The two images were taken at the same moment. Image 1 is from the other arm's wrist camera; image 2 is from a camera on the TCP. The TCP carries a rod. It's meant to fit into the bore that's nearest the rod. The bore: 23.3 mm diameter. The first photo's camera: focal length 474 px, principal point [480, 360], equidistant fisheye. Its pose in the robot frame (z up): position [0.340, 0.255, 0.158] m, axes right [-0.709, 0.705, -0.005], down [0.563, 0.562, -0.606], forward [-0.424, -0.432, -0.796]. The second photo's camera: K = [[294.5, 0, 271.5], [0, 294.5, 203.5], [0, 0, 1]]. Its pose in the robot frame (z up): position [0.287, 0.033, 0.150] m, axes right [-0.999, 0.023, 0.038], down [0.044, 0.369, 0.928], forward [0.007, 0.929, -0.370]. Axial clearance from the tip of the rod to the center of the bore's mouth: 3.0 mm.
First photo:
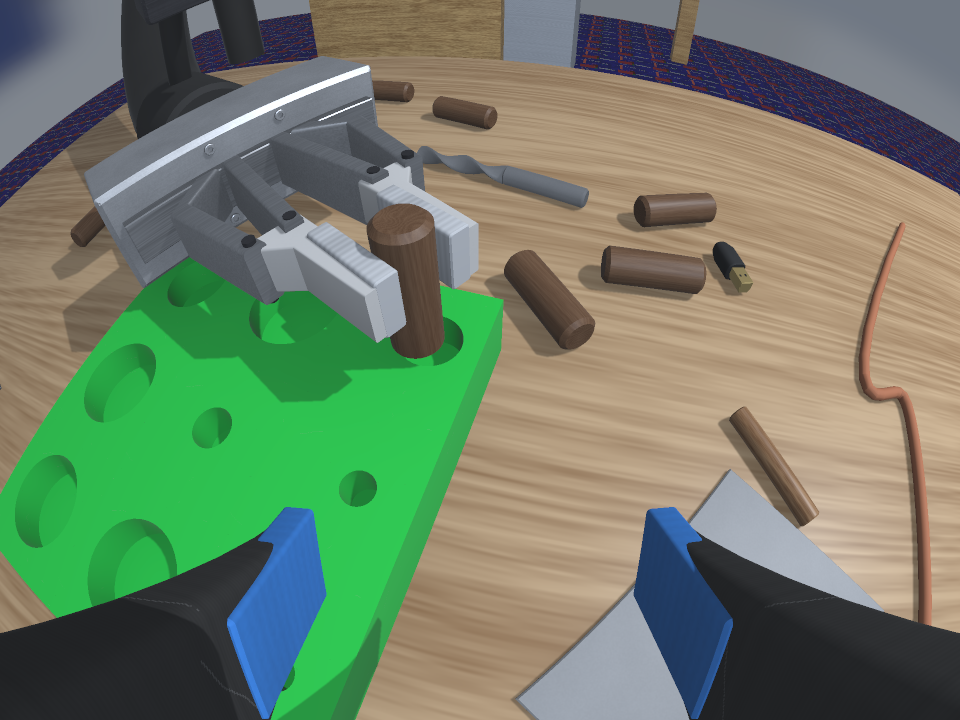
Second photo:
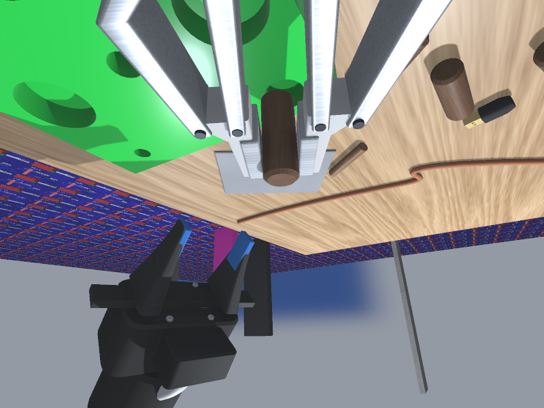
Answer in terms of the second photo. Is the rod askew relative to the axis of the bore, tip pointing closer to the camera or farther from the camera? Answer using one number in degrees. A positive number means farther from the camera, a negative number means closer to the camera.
0
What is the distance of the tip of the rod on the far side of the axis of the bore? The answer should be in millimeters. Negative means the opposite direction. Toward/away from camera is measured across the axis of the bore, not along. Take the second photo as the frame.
-0.8
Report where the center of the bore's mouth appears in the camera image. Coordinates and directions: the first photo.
[430, 339]
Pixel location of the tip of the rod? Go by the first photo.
[418, 341]
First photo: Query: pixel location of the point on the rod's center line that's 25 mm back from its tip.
[409, 288]
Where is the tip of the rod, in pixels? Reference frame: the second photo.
[276, 98]
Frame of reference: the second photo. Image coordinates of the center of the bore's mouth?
[285, 95]
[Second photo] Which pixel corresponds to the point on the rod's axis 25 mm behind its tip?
[279, 136]
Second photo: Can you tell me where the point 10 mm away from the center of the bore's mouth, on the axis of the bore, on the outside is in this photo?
[286, 109]
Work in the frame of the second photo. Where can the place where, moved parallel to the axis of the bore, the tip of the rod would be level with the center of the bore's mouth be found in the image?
[276, 94]
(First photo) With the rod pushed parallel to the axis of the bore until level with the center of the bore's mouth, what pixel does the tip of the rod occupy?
[419, 346]
